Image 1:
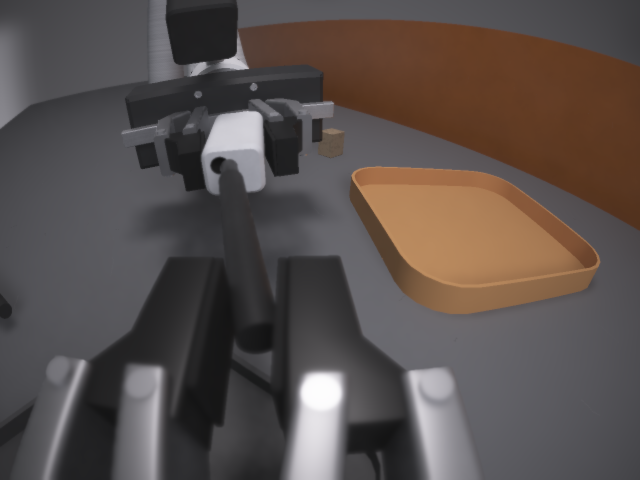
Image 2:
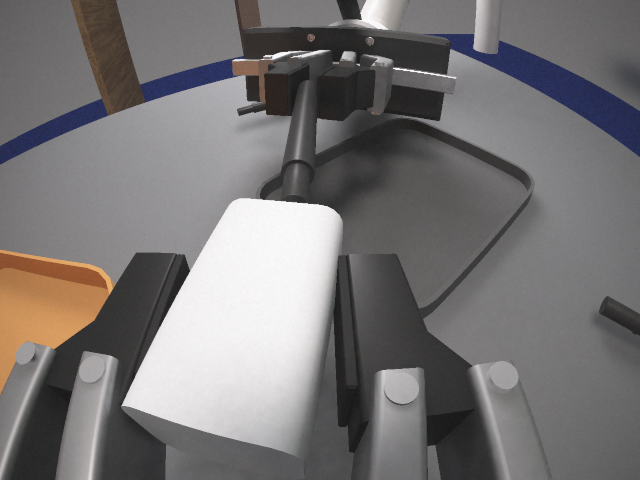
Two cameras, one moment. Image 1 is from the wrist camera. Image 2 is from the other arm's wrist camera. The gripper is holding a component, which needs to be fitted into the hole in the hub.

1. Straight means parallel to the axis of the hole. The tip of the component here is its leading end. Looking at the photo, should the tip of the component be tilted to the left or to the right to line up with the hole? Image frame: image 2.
To the left.
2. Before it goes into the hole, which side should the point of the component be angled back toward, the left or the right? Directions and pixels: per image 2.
It should be angled back toward the left.
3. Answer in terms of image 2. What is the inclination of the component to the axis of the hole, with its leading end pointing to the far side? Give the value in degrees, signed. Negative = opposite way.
1
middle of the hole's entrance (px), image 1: (219, 165)
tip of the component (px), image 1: (229, 166)
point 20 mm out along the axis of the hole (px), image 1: (214, 190)
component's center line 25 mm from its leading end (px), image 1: (233, 195)
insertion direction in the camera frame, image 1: [-0.14, -0.60, 0.79]
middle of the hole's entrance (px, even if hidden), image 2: (308, 229)
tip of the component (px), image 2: (293, 206)
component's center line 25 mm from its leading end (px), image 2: (300, 152)
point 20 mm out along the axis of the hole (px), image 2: (321, 182)
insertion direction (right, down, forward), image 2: [-0.16, 0.63, -0.76]
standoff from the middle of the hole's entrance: 5.6 mm
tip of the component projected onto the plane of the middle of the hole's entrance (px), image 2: (288, 220)
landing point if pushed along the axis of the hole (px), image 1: (230, 160)
